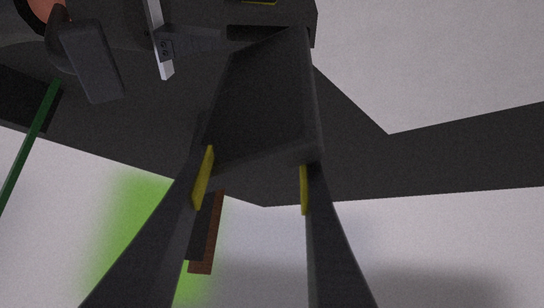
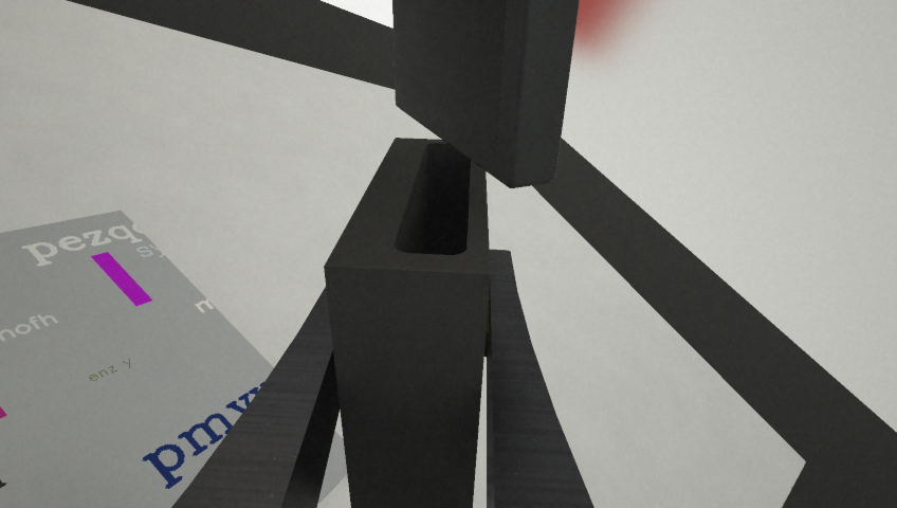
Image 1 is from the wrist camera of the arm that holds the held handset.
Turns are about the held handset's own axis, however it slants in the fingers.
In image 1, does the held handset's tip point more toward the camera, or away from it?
away
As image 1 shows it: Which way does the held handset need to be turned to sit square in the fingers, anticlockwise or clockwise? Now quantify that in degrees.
26° clockwise
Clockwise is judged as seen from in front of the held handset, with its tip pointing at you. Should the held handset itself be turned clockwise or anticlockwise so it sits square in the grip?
anticlockwise
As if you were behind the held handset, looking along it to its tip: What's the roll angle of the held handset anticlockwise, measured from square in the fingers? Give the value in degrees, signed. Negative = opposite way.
26
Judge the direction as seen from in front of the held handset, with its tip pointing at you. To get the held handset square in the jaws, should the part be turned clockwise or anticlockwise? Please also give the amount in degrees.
26° anticlockwise
